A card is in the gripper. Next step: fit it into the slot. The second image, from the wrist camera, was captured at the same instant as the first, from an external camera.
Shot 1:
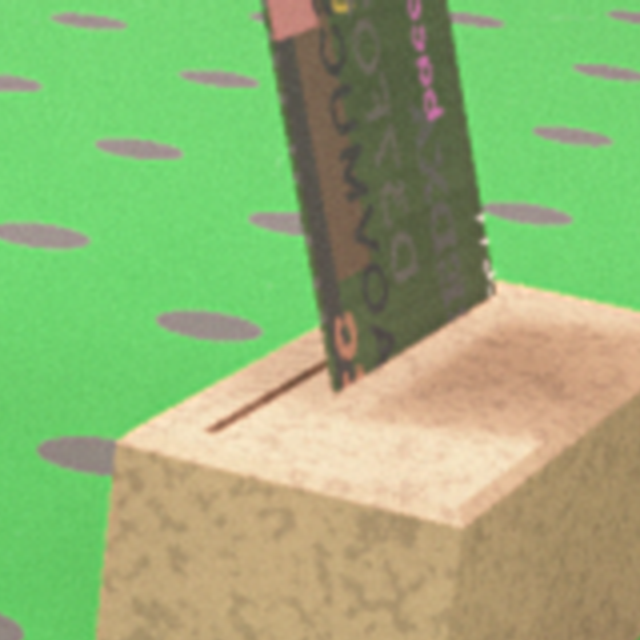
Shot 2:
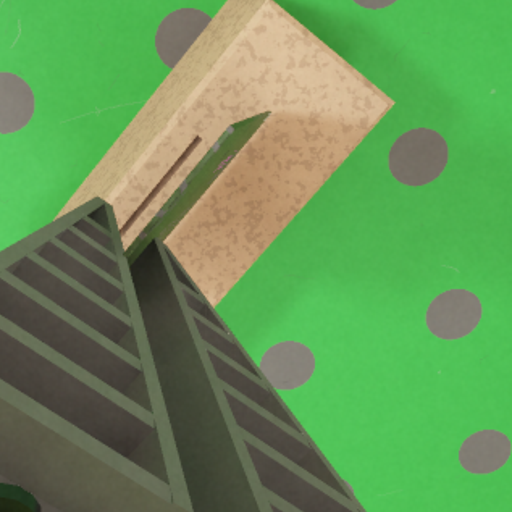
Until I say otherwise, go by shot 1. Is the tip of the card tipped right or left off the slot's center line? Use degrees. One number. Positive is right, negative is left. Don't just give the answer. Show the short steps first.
Tip at x=419, y=342
30 mm back along its center line: x=374, y=82
If it were straight, that would be at x=456, y=84
The difference has a component of 81.4 px left
At about 8.8 px/mm, that's 81.4 / 8.8 = 9.2 mm
Its back end leans asin(9.2 / 30) = 18° that way, so its tip points right
Answer: 18

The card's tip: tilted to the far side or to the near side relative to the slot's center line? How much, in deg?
near side, 6°

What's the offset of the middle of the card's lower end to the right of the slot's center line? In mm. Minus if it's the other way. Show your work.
Tip at x=419, y=342, slot at x=302, y=377
Gap along the axis ≈ 2.7 mm
Pushed straight in, it lands at x=416, y=364
Its miss has a component of 110.8 px right
Scale that way ≈ 8.65 px/mm
Offset = 110.8 / 8.65 = 12.8 mm
Answer: 12.8

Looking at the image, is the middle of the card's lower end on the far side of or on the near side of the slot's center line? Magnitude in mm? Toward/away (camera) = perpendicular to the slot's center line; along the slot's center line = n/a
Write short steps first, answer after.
Shot 1: tip at x=419, y=342, slot at x=302, y=377
Shot 2: tip at x=196, y=199, slot at x=128, y=224
Let g be the gap along the axis, d the offset away from shot 1's camera, and s the offset to the right in shot 1
s ≈ 12.8 mm
In shot 1 it looks 5.8 mm out along the axis: 0.96 g + 0.28 d = 5.8
In shot 2 it looks -4.2 mm out along the axis: 0.36 g - 0.85 d + 0.38 s = -4.2
Solving: g = 2.6 mm, d = 11.8 mm
Answer: far side, 11.8 mm
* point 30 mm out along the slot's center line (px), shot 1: x=336, y=114
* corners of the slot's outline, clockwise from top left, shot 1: x=203, y=429, x=378, y=327, x=390, y=330, x=218, y=433
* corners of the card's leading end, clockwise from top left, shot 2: x=265, y=114, x=268, y=117, x=131, y=279, x=128, y=277
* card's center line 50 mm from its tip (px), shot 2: x=155, y=235
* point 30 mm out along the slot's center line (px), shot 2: x=133, y=275
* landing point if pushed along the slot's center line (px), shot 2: x=194, y=196
